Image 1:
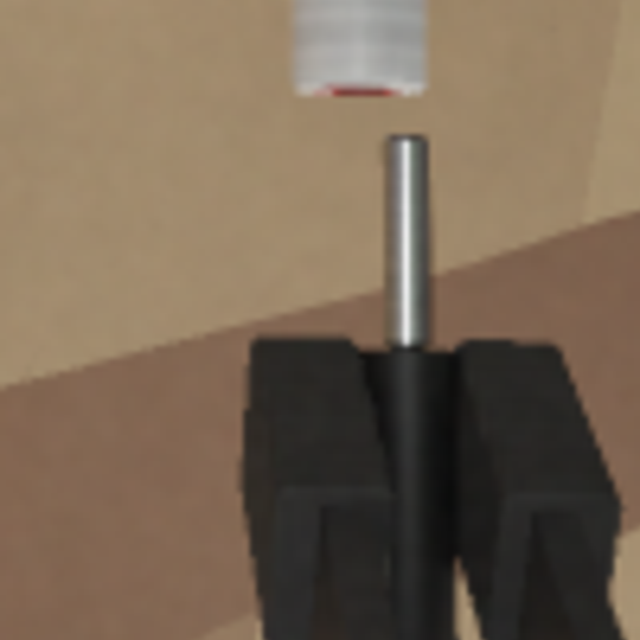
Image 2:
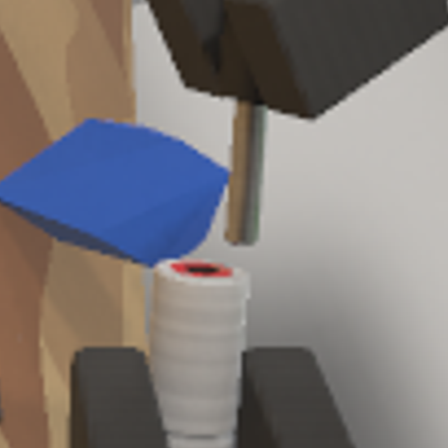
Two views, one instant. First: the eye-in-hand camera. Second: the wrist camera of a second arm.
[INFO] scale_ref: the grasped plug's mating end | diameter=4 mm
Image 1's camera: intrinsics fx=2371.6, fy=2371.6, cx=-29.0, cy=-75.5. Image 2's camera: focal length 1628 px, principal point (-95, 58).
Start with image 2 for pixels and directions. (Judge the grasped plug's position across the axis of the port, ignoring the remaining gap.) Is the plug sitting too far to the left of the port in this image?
No

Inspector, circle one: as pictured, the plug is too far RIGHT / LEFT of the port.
Right
